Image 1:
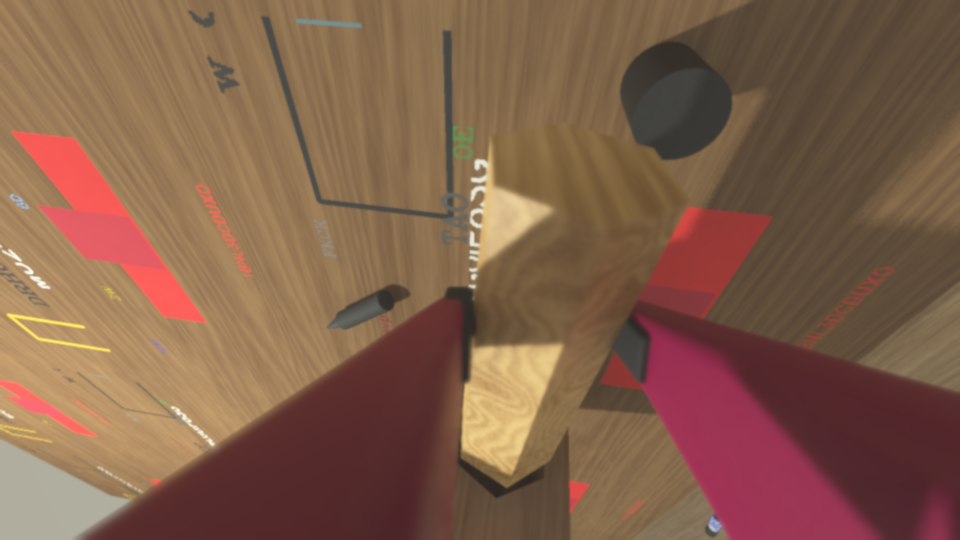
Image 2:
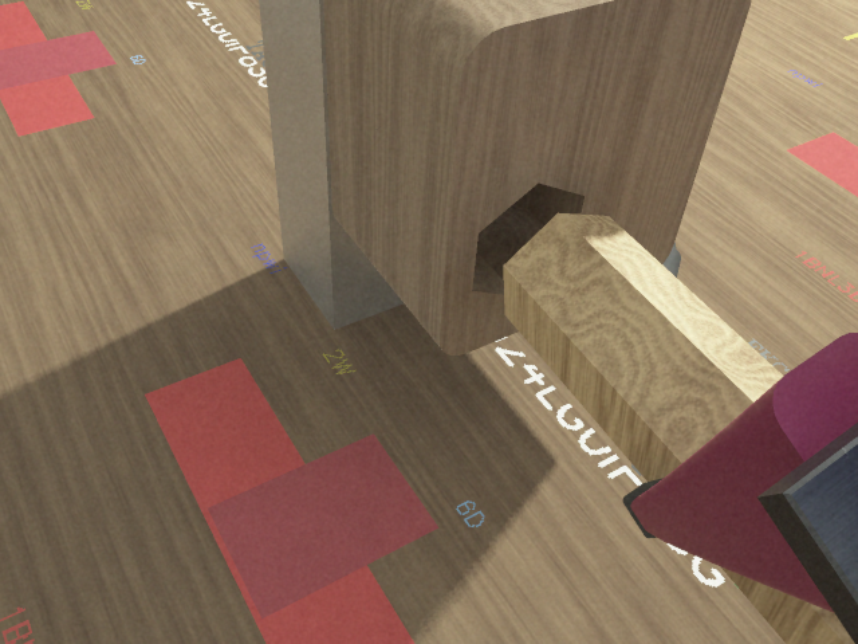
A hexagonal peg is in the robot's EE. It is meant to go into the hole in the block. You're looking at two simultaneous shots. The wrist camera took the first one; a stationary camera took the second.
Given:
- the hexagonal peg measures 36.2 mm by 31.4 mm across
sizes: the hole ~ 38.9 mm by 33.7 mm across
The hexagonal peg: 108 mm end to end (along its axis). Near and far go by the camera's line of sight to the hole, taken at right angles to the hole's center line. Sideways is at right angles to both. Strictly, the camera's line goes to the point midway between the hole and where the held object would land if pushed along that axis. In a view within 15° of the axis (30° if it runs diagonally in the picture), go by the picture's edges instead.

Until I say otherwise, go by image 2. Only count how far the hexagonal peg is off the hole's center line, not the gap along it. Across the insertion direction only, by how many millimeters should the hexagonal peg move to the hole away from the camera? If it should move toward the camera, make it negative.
+1 mm
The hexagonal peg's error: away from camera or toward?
Toward the camera.
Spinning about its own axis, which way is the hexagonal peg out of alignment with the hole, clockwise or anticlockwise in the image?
It's out anticlockwise.
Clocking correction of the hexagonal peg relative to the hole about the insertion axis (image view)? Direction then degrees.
CW 9 deg
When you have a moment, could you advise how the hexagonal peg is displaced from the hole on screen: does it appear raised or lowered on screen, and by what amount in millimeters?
Raised, 1 mm
